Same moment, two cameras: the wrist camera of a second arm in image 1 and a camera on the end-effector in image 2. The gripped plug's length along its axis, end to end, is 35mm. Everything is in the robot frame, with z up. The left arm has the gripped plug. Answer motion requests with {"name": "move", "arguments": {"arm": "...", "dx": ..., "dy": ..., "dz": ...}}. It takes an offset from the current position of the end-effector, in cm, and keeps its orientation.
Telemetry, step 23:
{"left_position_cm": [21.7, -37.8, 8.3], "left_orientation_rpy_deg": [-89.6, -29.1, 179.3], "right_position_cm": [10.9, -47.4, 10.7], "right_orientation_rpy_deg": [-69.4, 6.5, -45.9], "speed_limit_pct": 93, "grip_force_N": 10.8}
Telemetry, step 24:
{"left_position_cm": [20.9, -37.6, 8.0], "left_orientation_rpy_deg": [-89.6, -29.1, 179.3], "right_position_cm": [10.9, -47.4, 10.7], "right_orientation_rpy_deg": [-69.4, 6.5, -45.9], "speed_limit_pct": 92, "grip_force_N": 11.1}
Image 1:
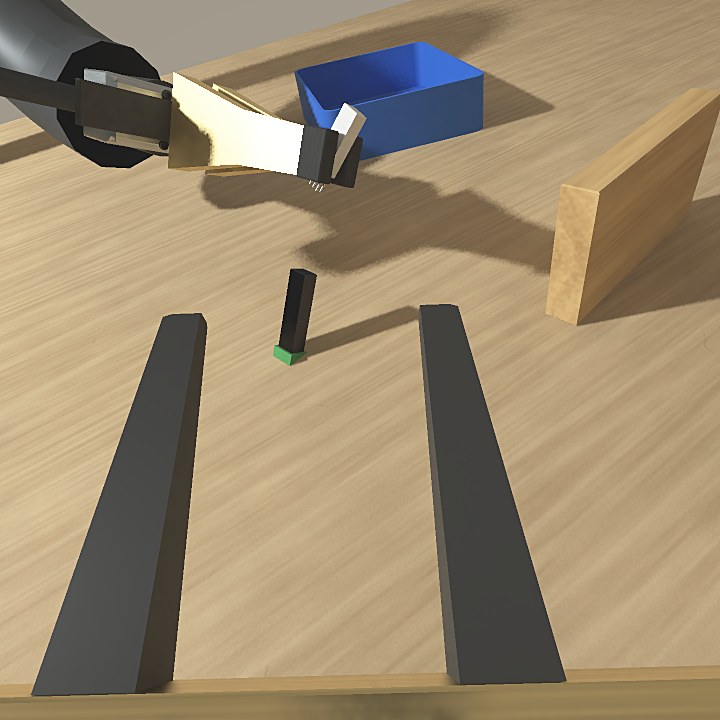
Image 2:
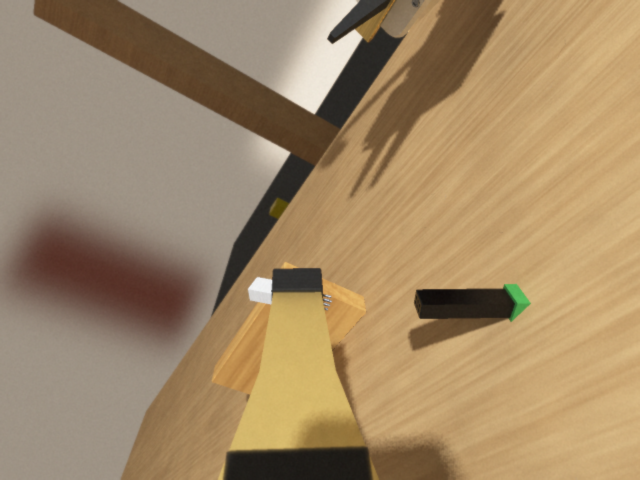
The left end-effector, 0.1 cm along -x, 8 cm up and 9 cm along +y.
{"name": "move", "arguments": {"arm": "left", "dx": -0.1, "dy": 9.0, "dz": 8.0}}
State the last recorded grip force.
11.1 N
